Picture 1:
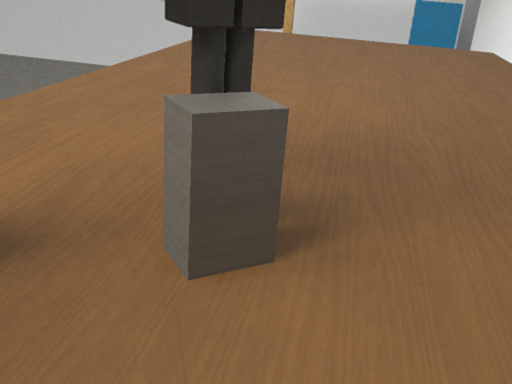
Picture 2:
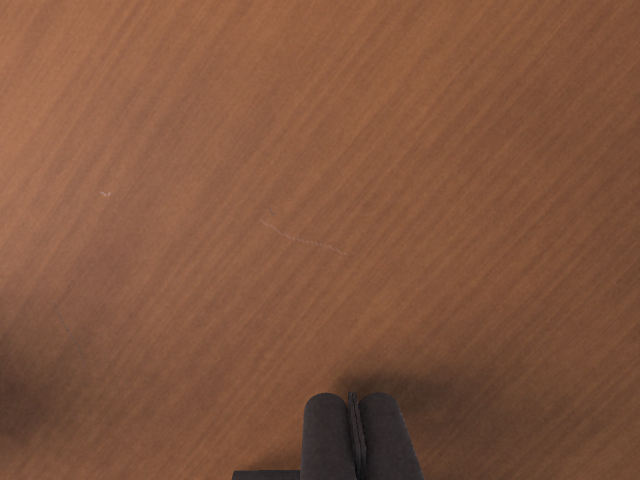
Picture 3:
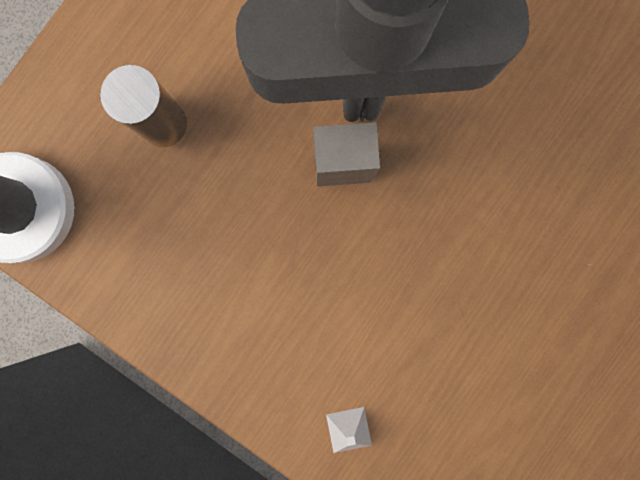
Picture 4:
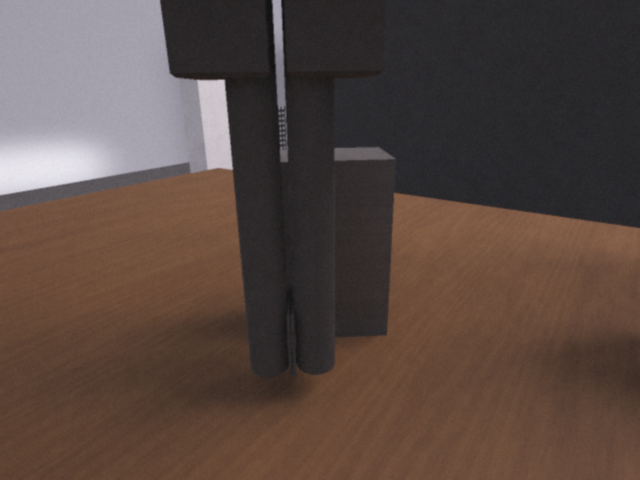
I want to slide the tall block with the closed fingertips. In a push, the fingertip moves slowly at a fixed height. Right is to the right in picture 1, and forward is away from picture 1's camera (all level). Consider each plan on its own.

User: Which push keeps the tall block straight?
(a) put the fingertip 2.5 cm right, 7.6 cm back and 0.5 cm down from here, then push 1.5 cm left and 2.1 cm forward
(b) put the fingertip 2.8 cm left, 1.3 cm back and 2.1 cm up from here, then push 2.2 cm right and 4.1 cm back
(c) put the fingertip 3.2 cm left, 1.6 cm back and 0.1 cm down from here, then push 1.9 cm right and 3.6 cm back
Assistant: (a)
